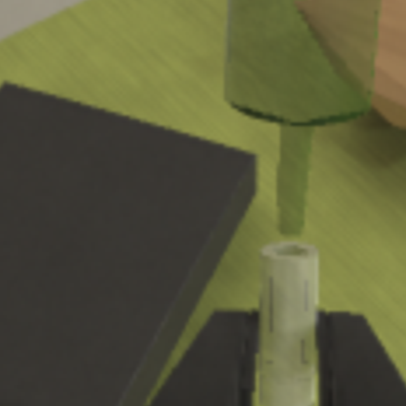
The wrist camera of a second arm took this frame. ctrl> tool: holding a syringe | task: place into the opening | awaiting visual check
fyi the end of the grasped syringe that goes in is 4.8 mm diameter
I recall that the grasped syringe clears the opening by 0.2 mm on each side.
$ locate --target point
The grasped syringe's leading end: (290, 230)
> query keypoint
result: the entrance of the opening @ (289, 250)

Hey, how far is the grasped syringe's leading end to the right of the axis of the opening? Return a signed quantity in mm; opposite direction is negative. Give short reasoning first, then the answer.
Tip at (290, 230), opening at (289, 250)
Gap along the axis ≈ 3.1 mm
Pushed straight in, it lands at (290, 250)
Its miss has a component of 0.2 px to the right
Scale that way ≈ 6.66 px/mm
Offset = 0.2 / 6.66 = 0.0 mm
Final answer: 0.0
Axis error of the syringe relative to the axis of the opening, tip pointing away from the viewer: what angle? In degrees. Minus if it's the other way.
14
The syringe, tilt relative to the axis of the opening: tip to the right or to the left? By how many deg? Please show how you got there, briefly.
Tip at (290, 230)
30 mm back along its center line: (301, 39)
If it were straight, that would be at (294, 28)
The difference has a component of 6.9 px to the right
At about 7.22 px/mm, that's 6.9 / 7.22 = 1.0 mm
Its back end leans asin(1.0 / 30) = 2° that way, so its tip points to the left
Final answer: left, 2 deg
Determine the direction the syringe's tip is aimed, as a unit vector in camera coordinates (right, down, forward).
[-0.04, 0.85, 0.53]
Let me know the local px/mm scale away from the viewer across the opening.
2.0
